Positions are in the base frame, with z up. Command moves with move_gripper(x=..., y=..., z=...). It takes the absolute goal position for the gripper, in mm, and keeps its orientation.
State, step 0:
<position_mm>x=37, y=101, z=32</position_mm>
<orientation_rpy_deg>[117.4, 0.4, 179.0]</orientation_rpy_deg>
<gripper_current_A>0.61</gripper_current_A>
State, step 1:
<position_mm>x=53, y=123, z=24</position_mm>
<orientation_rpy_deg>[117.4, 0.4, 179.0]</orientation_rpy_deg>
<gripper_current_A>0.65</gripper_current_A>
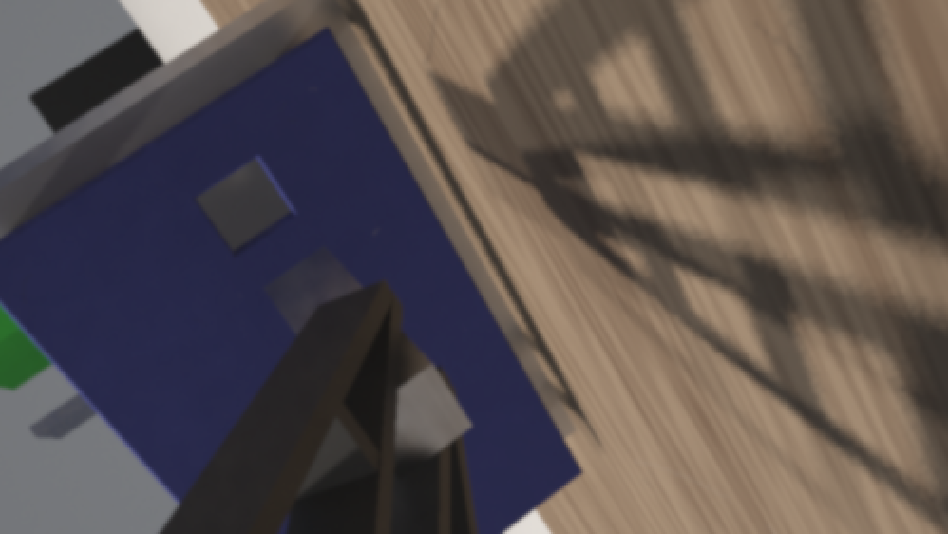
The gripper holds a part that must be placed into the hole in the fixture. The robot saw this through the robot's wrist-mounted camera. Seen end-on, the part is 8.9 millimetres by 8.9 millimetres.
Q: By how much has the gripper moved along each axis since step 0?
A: x=16, y=22, z=-8

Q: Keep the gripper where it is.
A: move_gripper(x=53, y=123, z=24)
